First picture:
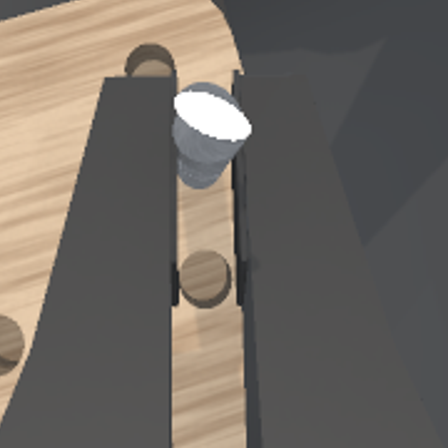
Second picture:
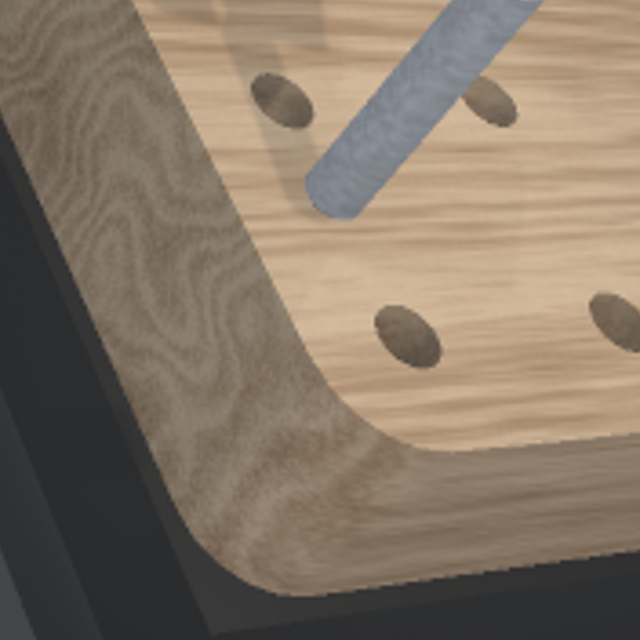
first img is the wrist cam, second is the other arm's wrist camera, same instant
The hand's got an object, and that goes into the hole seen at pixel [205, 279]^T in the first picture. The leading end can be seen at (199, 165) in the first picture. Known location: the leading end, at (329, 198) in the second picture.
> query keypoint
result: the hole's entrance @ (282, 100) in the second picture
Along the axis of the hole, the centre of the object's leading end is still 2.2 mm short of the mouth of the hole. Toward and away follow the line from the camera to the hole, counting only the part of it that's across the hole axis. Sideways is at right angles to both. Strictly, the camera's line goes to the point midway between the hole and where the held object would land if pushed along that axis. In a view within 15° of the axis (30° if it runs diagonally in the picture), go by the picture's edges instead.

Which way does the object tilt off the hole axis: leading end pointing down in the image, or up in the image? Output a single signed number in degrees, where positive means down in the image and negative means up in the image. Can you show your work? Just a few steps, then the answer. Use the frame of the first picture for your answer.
Leading end at (199, 165)
50 mm back along its center line: (206, 136)
If it were straight, that would be at (207, 137)
The difference has a component of 1.5 px up in the image
At about 12.06 px/mm, that's 1.5 / 12.06 = 0.1 mm
Its rear end leans asin(0.1 / 50) = 0° that way
Answer: 0
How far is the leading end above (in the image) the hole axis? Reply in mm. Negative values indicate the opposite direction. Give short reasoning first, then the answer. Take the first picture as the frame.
Leading end at (199, 165), hole at (205, 279)
Gap along the axis ≈ 2.2 mm
Pushed straight in, it lands at (199, 166)
Its miss has a component of 112.8 px up in the image
Scale that way ≈ 8.46 px/mm
Offset = 112.8 / 8.46 = 13.3 mm
Answer: 13.3
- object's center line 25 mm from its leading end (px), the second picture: (481, 19)
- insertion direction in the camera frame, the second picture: [-0.41, 0.67, 0.62]
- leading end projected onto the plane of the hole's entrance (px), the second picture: (317, 212)
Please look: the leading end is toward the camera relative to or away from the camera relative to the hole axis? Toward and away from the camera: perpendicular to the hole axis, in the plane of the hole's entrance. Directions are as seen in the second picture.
toward
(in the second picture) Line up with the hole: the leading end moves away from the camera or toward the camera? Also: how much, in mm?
away, 10.0 mm
